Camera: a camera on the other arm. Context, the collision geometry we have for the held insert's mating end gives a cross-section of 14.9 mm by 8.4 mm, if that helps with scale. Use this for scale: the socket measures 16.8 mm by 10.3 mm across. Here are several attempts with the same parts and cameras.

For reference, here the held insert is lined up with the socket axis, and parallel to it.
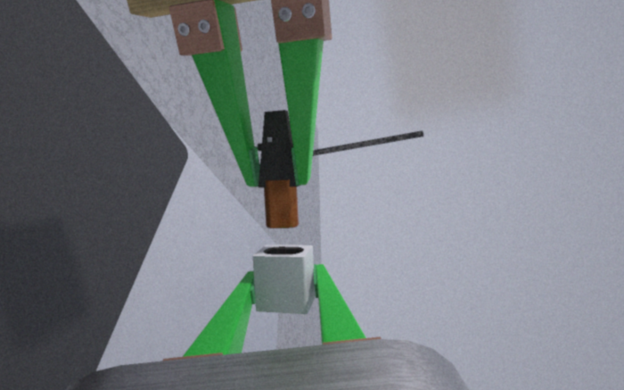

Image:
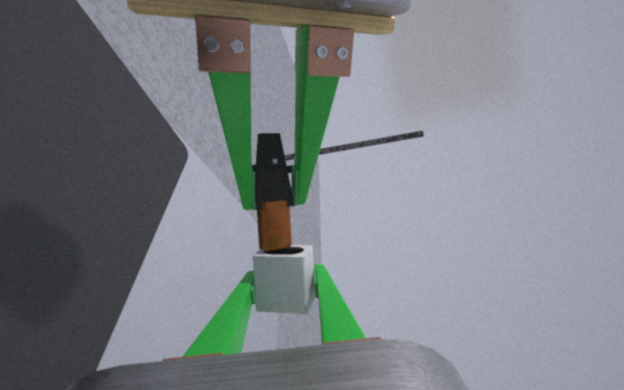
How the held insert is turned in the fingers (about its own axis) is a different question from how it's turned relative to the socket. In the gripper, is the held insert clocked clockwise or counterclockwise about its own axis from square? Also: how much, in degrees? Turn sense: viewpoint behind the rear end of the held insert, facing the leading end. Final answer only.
0 degrees

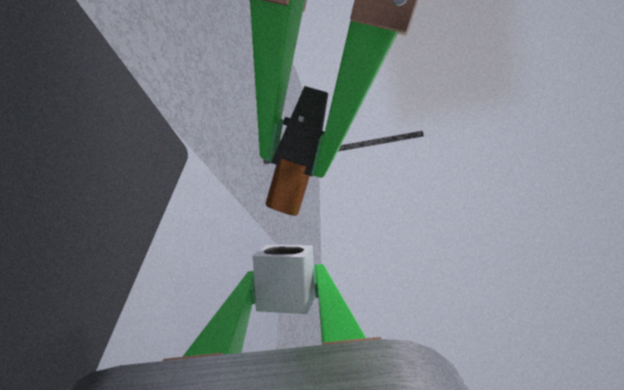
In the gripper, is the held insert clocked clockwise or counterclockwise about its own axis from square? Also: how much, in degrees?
0 degrees

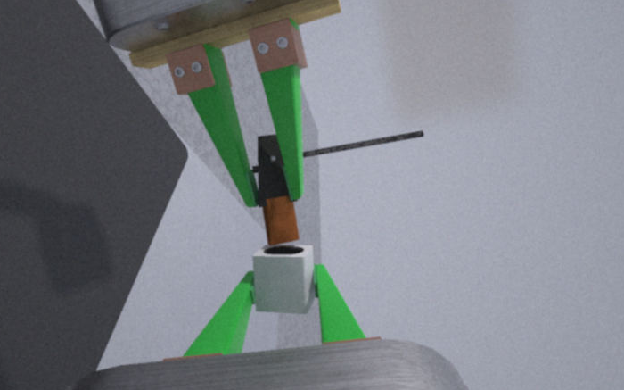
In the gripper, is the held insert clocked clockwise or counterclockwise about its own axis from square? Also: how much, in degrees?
26 degrees counterclockwise

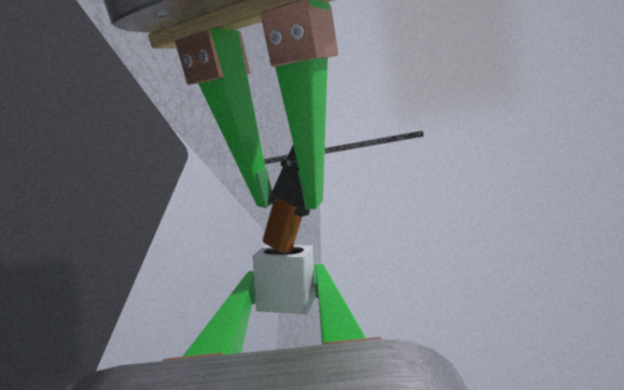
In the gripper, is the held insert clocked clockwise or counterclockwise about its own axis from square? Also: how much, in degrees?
1 degree counterclockwise

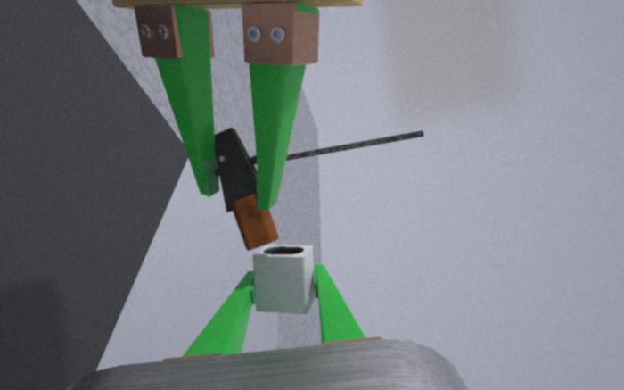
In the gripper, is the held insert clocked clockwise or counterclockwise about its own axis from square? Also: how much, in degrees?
12 degrees counterclockwise
